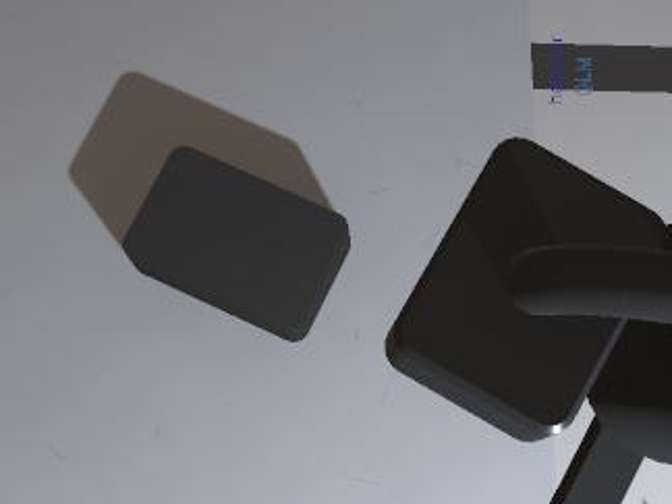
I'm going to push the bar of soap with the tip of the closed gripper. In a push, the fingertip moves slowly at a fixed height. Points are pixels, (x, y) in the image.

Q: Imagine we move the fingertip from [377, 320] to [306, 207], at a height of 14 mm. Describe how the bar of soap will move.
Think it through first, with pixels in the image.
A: In the image, it goes mostly up.
The center of mass is at [239, 244].
The push's line passes right of the center of mass.
Pushing up, right of the center of mass, turns it counterclockwise.
Answer: It slides, and turns counterclockwise by about 25° (seen from above).
